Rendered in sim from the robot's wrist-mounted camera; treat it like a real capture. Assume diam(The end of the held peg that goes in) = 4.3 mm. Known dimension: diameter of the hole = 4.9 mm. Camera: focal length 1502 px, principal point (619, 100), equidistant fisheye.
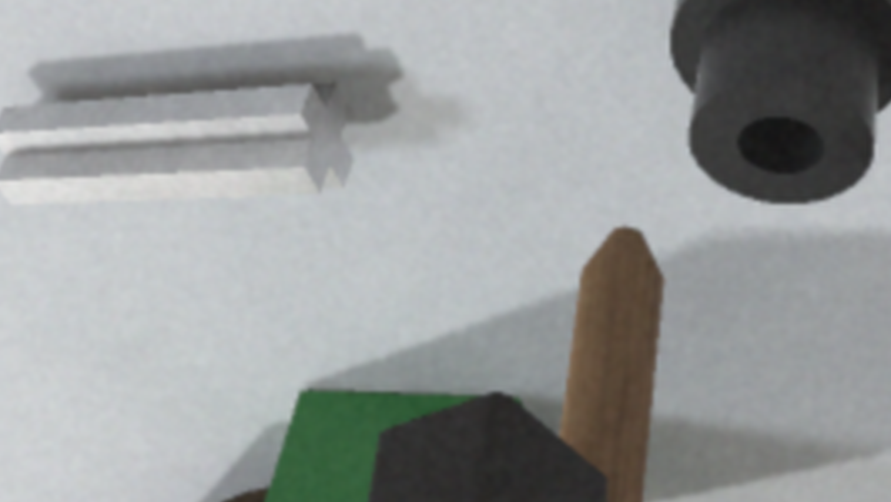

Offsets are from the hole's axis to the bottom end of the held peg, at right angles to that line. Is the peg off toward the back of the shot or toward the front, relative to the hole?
Toward the front

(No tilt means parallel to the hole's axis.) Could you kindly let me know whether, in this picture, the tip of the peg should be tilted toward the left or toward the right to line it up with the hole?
The tip should be tilted toward the right.

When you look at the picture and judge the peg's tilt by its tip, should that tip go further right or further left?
The tip should go further right.

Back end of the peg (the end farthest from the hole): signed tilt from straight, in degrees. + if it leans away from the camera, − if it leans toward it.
5°

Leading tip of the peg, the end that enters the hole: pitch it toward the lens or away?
Away

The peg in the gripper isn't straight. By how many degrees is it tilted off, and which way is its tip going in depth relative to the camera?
5°, tip toward the camera

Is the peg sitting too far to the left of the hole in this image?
Yes

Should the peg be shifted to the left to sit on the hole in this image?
No
